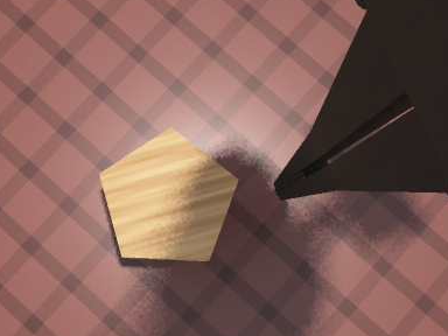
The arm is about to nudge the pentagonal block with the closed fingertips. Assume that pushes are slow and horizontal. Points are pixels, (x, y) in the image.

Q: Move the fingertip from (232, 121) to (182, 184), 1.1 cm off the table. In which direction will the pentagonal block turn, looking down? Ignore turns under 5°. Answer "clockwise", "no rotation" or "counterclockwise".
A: no rotation
